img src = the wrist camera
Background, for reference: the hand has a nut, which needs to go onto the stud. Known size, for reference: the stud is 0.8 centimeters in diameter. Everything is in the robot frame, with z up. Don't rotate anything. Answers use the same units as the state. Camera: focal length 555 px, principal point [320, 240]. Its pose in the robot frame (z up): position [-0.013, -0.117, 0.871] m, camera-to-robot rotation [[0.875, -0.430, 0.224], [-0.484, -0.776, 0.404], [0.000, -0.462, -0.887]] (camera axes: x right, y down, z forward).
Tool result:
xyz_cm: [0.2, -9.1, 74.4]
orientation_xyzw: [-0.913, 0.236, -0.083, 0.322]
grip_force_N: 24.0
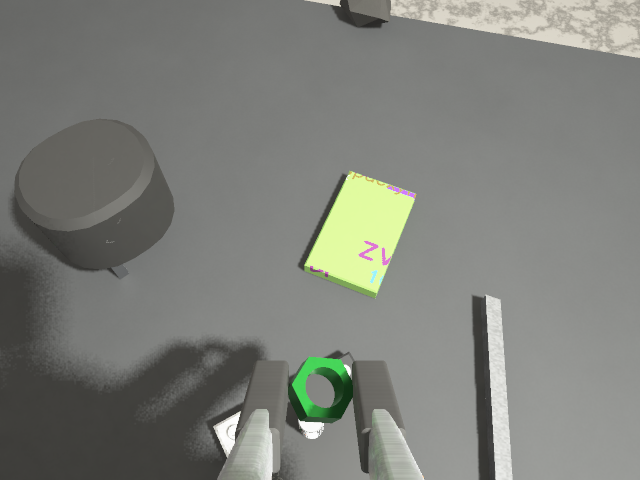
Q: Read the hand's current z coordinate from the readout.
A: 74.4 cm
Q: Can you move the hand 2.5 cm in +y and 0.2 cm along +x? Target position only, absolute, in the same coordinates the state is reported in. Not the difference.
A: [0.4, -6.6, 74.4]
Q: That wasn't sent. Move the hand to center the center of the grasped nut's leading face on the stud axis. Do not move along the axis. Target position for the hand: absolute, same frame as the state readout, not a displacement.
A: [0.1, -8.8, 74.4]
